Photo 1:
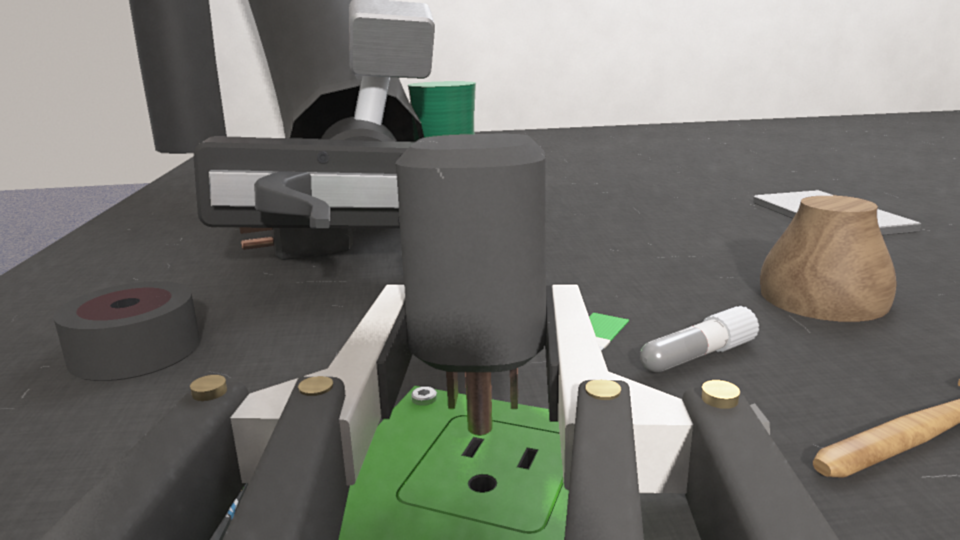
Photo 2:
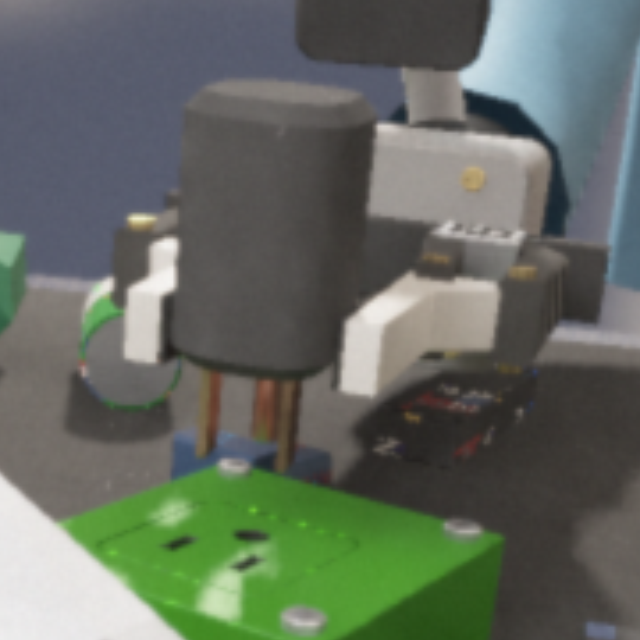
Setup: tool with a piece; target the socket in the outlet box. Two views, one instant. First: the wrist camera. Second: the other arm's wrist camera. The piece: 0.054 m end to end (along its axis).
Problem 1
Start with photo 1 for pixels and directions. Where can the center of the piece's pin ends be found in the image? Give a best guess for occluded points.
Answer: (482, 415)

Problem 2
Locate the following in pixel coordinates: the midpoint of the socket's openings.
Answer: (492, 466)

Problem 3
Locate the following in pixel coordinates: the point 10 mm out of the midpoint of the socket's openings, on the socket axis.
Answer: (491, 425)

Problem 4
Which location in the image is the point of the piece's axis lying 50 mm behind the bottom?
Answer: (472, 163)

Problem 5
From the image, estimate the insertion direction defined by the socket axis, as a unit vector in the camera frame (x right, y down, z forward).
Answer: [0.03, 0.94, 0.34]

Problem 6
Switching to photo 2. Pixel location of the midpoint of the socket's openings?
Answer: (231, 544)

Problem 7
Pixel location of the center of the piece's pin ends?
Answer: (254, 450)

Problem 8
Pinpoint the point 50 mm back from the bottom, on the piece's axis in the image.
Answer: (282, 120)

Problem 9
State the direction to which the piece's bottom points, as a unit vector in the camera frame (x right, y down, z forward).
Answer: [-0.08, 0.91, 0.41]

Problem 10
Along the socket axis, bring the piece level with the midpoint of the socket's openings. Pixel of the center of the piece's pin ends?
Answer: (247, 539)

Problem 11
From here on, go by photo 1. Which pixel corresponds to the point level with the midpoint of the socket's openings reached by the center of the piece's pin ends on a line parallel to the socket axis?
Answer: (483, 477)

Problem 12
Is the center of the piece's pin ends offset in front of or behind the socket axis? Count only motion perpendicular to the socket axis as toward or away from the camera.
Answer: In front

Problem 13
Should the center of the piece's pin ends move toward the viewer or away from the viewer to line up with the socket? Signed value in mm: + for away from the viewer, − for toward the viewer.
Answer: 4

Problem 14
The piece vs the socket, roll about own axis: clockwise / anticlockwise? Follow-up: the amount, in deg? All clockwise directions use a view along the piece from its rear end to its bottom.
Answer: Anticlockwise, 17 deg

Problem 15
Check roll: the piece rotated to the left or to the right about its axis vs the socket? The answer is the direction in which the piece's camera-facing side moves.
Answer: Right

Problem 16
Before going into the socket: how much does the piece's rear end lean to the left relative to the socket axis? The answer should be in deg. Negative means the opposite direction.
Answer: 0

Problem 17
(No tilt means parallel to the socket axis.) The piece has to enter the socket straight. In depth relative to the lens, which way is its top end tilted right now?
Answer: Away from the lens

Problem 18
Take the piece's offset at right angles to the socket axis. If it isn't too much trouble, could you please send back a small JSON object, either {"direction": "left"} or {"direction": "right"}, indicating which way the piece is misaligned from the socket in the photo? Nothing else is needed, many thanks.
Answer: {"direction": "left"}

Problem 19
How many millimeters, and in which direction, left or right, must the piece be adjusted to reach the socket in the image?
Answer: 2 mm, right
